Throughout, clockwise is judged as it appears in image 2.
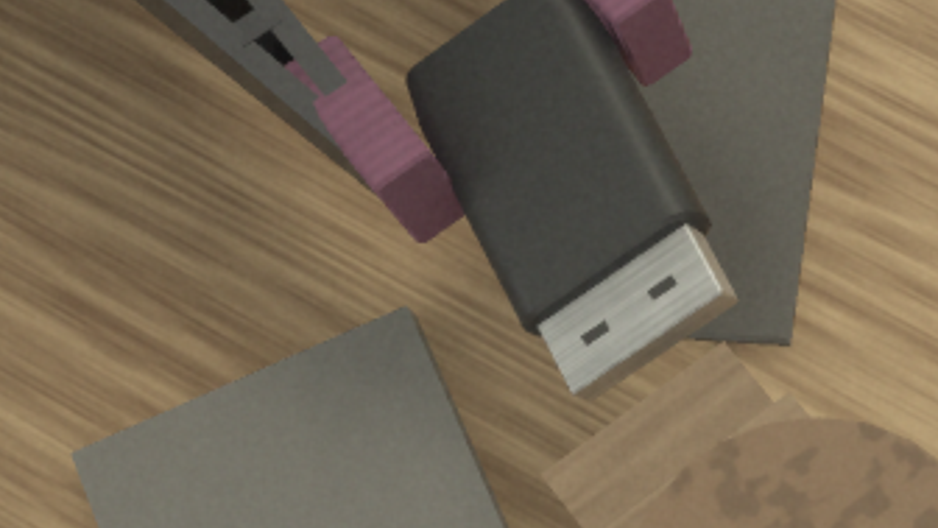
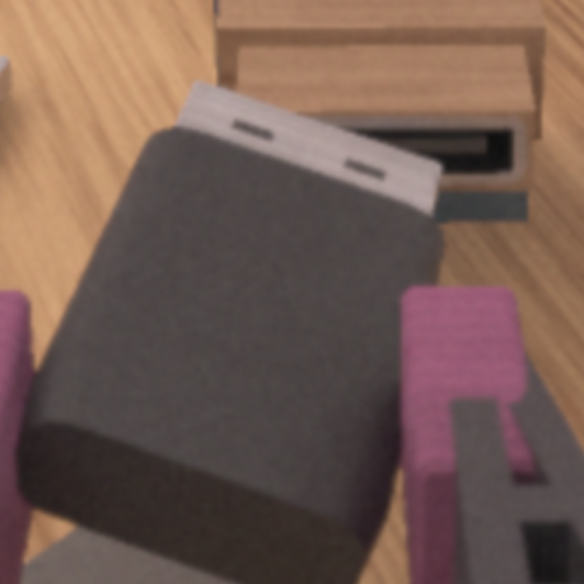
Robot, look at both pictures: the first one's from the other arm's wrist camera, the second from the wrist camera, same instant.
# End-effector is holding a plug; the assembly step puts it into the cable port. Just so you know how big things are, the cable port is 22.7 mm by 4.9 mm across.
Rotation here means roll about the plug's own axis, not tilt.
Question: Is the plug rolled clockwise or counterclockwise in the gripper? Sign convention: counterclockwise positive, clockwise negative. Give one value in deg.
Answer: -16
